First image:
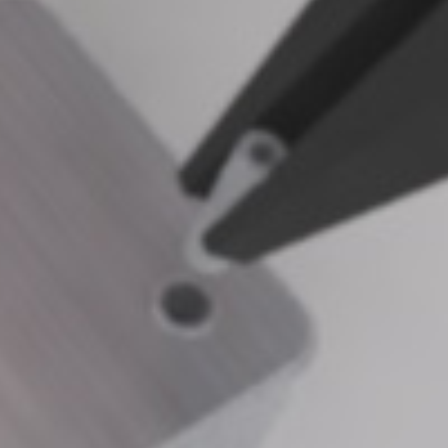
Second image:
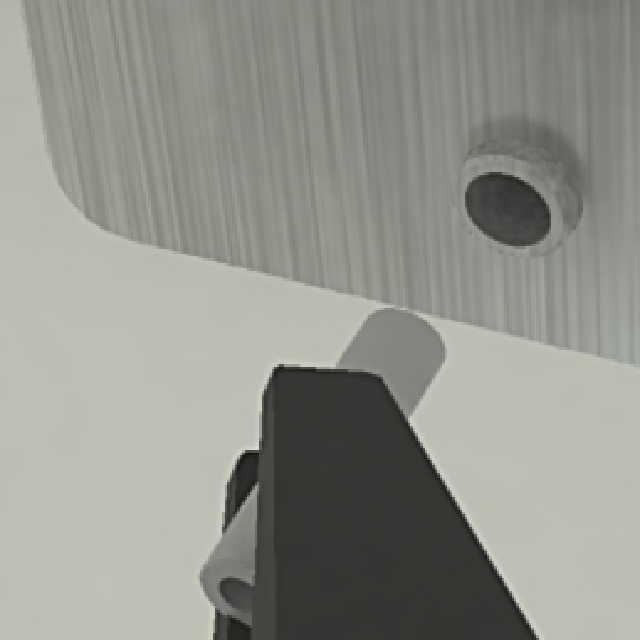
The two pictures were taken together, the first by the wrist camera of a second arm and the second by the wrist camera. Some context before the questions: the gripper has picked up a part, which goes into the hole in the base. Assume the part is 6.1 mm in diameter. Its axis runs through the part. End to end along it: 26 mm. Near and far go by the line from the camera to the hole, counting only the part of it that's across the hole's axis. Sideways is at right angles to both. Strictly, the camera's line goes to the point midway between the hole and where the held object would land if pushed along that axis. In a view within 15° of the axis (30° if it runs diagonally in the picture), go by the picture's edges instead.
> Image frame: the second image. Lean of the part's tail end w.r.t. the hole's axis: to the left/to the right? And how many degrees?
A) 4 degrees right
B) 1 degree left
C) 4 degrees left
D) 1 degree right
A
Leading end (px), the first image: (207, 253)
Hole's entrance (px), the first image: (185, 303)
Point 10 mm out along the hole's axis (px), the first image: (199, 270)
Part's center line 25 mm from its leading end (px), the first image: (260, 156)
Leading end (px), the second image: (404, 341)
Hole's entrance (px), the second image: (507, 210)
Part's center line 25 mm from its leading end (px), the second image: (247, 586)
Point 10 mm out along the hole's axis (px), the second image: (447, 288)
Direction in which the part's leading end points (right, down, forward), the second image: [0.56, -0.61, 0.56]
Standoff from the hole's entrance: 16.1 mm
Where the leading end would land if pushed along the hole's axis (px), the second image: (502, 213)
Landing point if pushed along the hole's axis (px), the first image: (185, 307)
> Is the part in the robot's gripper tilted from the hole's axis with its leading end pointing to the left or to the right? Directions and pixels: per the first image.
Left
